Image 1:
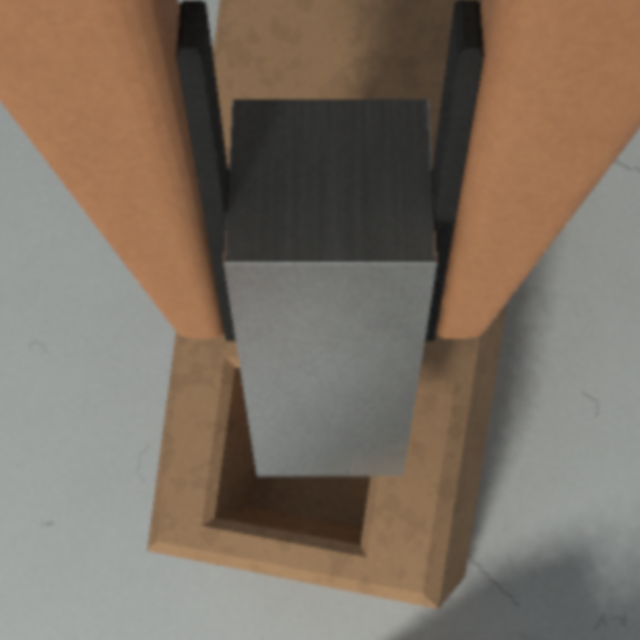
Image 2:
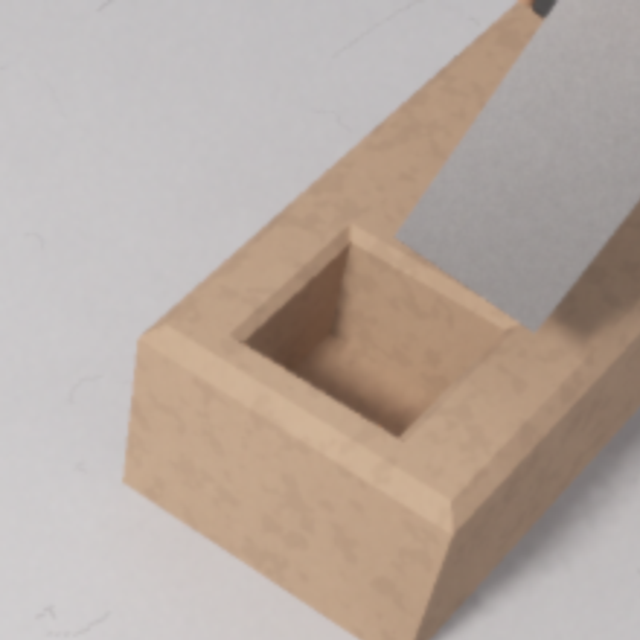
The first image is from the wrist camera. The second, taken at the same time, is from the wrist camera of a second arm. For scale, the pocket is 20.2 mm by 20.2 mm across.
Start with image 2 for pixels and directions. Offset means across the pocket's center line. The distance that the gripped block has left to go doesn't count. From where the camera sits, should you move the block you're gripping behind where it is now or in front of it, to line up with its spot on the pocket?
In front
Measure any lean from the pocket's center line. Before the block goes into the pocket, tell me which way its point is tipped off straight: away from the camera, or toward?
Toward
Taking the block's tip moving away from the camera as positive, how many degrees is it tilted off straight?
-24°
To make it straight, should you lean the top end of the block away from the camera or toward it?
toward
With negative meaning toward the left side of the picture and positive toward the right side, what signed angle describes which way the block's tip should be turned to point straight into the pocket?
+19°
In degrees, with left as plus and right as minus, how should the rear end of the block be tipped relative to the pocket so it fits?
+19°
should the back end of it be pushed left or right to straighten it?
left
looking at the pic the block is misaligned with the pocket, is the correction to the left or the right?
to the left
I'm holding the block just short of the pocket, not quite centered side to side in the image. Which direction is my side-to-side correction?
Leftward.
